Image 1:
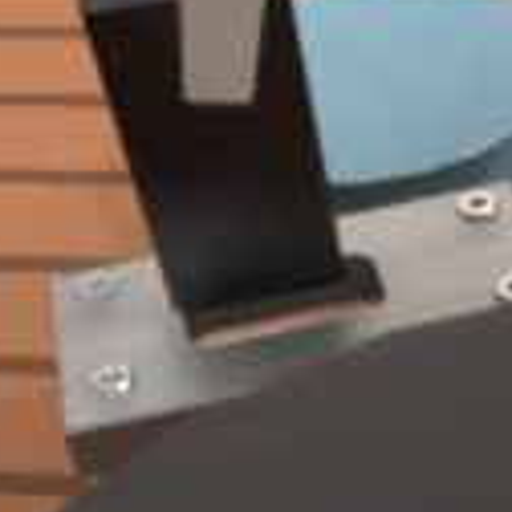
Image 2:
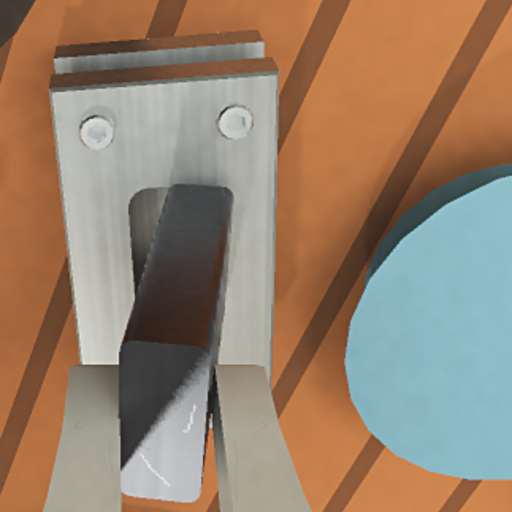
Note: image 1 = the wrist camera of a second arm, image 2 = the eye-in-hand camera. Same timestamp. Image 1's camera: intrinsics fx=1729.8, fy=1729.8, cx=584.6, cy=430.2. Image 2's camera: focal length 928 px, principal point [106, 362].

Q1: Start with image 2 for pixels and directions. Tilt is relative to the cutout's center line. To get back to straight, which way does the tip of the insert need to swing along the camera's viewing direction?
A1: Toward the camera
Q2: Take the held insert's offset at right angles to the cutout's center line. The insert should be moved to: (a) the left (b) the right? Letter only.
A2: a
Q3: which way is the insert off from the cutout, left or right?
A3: right
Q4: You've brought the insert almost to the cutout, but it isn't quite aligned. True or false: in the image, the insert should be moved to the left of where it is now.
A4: True
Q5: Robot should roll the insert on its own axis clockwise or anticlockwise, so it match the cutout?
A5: anticlockwise
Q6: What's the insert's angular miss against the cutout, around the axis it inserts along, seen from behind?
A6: 5 degrees clockwise
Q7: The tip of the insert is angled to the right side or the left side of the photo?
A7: It is angled to the right side.
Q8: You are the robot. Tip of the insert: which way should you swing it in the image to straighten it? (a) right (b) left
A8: b
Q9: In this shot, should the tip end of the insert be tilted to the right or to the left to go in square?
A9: It should be tilted to the left.
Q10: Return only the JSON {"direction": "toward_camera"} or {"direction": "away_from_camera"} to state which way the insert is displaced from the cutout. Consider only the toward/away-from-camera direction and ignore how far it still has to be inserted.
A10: {"direction": "toward_camera"}
